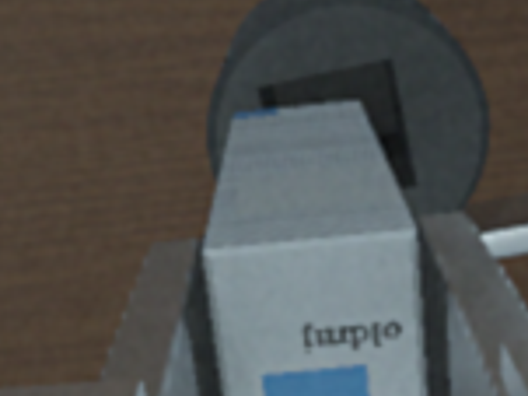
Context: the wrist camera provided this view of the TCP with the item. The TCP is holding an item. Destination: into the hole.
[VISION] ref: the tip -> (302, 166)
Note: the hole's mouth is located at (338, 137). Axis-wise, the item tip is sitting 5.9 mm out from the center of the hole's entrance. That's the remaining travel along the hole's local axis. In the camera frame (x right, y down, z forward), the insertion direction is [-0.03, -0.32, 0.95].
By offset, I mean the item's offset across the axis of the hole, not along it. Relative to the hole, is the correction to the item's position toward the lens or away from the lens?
Toward the lens

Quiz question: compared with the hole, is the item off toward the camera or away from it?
Away from it

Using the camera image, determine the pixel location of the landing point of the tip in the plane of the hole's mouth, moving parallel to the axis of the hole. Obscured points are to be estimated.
(302, 157)

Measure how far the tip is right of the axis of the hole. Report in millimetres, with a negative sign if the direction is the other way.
-7.9

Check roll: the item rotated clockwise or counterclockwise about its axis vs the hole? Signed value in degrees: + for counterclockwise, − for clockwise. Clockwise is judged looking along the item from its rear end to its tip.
-7

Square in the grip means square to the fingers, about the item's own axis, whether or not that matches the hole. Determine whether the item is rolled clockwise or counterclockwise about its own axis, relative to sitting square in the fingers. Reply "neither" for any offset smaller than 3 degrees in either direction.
neither

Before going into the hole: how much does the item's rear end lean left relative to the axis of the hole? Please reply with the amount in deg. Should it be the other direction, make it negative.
-1

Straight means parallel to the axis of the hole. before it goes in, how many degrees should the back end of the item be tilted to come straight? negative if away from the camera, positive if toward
-3°

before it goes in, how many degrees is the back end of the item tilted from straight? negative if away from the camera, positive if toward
+3°

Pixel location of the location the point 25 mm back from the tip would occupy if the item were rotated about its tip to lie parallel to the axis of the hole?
(303, 209)

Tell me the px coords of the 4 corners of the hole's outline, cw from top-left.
(257, 87), (392, 57), (417, 186), (287, 214)

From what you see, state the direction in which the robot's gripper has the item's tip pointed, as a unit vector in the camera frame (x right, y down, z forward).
[-0.05, -0.26, 0.96]
